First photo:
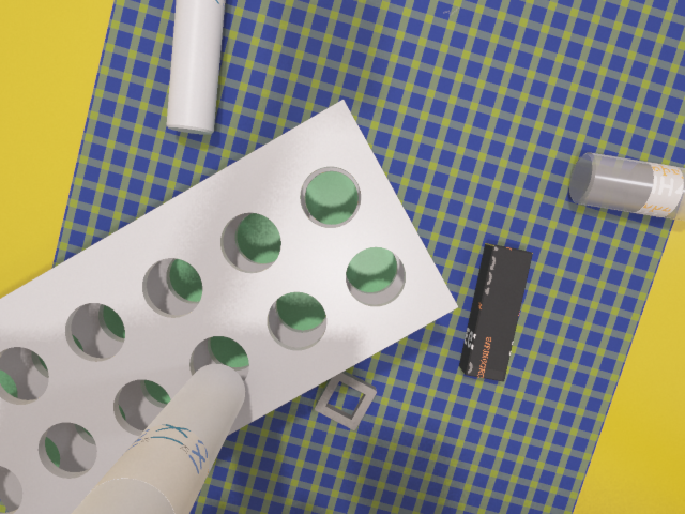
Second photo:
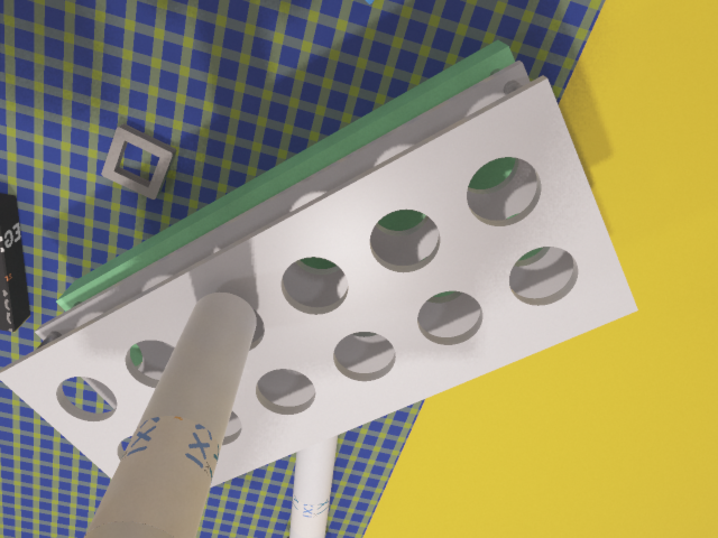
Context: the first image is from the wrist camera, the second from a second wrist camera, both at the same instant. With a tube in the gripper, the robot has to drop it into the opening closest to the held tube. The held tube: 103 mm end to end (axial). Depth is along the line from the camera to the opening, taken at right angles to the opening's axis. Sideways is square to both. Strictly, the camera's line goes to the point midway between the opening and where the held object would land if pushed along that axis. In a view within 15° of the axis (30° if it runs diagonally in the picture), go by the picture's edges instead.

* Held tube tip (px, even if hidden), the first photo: [217, 390]
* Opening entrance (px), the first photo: [219, 365]
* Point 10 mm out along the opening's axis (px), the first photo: [212, 374]
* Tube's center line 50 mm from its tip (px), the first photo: [170, 461]
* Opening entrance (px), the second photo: [232, 327]
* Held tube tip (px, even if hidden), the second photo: [225, 317]
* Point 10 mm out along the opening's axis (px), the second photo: [225, 346]
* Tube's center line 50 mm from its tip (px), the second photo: [177, 443]
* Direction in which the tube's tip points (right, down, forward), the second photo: [0.01, -0.50, 0.87]
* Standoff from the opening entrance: 5.1 mm
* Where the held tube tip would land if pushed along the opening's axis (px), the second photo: [228, 308]
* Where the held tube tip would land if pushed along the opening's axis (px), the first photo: [220, 385]
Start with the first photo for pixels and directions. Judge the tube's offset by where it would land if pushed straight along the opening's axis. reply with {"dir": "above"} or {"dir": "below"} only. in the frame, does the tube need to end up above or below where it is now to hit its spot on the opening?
{"dir": "above"}
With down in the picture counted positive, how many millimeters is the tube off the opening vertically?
7.3 mm
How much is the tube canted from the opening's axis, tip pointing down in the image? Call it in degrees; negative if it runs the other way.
1
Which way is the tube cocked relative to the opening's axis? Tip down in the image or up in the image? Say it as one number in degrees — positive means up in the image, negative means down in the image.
-1
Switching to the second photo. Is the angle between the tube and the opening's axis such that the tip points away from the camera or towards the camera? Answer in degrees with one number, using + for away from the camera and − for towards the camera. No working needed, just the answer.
-1
